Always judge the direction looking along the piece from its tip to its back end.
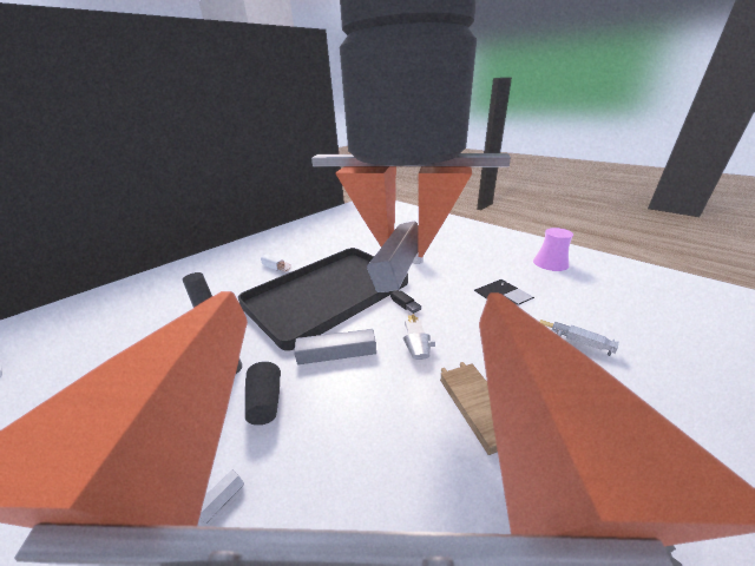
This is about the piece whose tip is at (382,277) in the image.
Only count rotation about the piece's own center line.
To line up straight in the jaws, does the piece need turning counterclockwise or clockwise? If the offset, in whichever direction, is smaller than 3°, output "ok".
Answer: Clockwise
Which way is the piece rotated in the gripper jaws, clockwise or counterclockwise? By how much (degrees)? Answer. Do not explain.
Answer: 18° counterclockwise
